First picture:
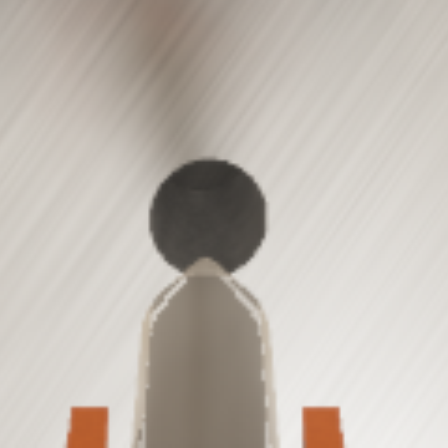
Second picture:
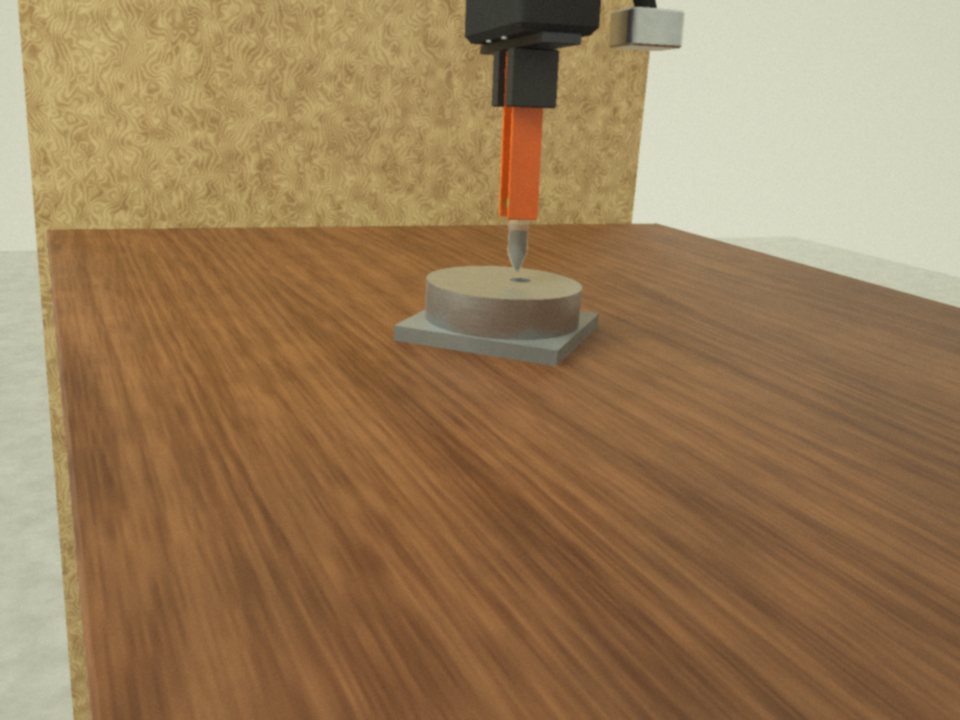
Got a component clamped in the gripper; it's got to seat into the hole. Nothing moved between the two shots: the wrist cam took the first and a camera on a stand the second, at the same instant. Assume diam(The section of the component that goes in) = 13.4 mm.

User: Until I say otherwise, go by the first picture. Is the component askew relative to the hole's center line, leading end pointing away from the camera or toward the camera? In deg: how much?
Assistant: 0°
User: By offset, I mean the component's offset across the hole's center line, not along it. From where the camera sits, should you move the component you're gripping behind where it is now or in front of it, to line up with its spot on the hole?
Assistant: In front
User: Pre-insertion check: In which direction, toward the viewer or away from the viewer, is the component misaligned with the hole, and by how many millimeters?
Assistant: Away from the viewer, 2.9 mm
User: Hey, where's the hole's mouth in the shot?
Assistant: [208, 218]
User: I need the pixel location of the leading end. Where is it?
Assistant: [205, 273]
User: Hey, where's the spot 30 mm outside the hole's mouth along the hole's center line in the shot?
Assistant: [223, 382]
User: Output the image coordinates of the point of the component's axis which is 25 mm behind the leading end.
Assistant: [205, 426]
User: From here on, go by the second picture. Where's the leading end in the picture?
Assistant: [516, 270]
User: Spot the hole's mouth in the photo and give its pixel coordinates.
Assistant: [520, 280]
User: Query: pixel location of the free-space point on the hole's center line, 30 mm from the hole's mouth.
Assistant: [523, 235]
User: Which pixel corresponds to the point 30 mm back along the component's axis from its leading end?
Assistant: [518, 225]
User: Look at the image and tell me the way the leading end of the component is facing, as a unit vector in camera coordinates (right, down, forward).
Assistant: [-0.04, 0.97, 0.25]
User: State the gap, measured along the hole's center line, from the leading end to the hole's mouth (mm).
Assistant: 6.1 mm
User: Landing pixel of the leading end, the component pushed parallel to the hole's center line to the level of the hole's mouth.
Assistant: [516, 279]
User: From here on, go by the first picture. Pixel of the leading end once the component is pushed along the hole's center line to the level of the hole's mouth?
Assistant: [203, 244]
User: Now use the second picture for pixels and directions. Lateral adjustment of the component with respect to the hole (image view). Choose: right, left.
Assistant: Right
